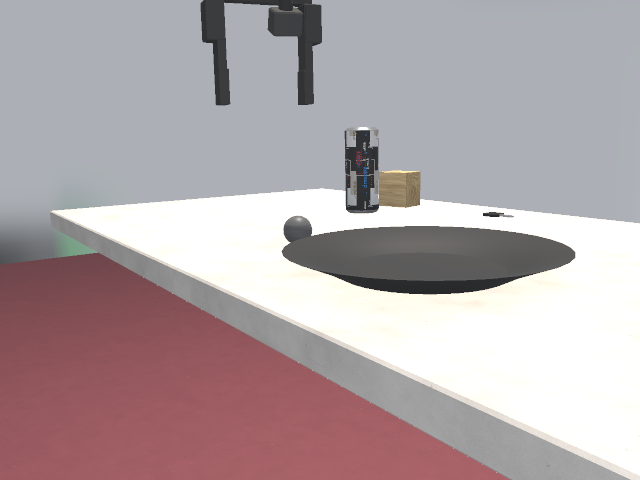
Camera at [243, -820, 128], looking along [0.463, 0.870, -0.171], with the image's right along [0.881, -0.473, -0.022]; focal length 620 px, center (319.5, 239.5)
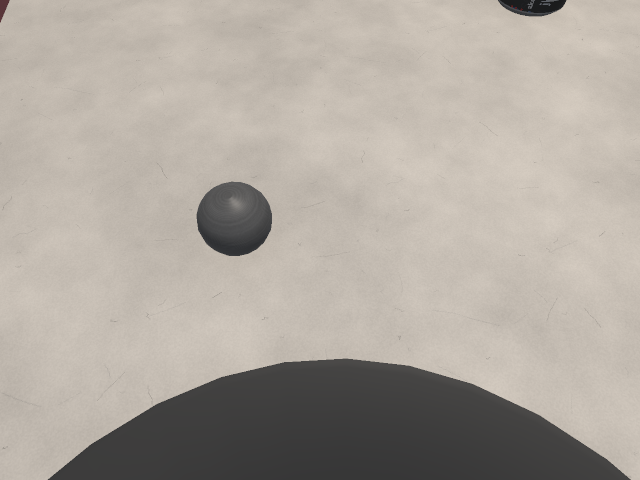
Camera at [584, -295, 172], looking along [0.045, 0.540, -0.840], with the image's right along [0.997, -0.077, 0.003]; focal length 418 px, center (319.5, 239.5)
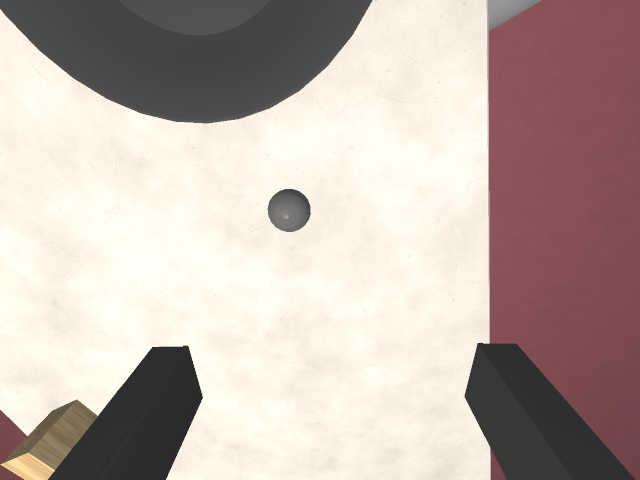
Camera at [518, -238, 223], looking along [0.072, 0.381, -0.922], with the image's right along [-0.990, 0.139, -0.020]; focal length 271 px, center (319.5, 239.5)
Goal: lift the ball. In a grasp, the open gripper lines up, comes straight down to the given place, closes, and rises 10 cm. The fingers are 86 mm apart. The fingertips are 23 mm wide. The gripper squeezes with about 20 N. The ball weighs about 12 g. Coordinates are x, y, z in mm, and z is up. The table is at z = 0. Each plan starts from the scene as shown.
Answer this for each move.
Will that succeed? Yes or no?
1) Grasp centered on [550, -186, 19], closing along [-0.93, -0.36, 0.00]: Yes
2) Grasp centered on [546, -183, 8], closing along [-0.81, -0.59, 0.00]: Yes
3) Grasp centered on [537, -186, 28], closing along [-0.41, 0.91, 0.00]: No
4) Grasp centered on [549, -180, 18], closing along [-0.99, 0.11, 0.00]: Yes
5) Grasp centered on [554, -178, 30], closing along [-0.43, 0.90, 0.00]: No
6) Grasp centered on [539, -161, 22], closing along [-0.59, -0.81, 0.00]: No
